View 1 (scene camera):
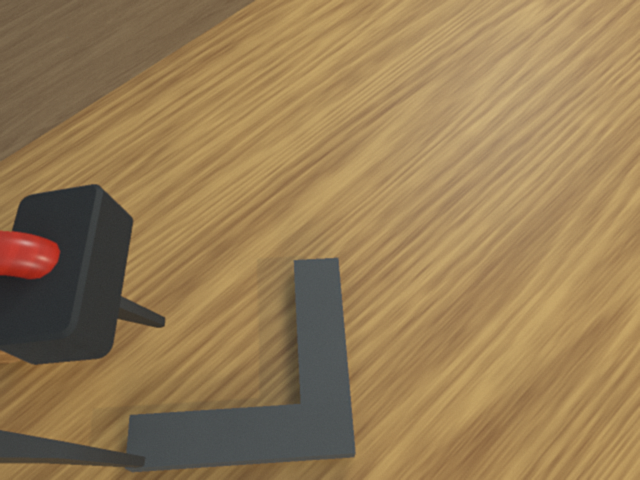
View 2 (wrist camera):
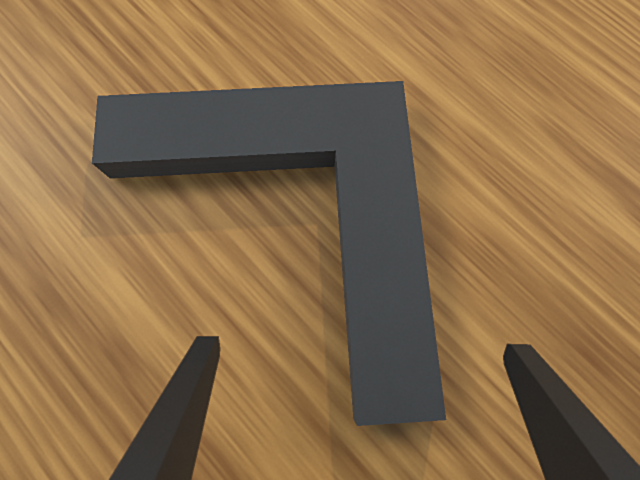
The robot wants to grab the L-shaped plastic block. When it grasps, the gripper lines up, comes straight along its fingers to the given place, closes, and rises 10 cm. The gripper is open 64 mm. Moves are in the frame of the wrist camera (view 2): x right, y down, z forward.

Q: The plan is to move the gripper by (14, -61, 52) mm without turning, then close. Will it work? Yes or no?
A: No

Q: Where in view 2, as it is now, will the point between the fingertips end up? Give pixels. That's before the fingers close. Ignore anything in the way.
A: (386, 132)

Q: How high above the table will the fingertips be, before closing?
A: 25 mm
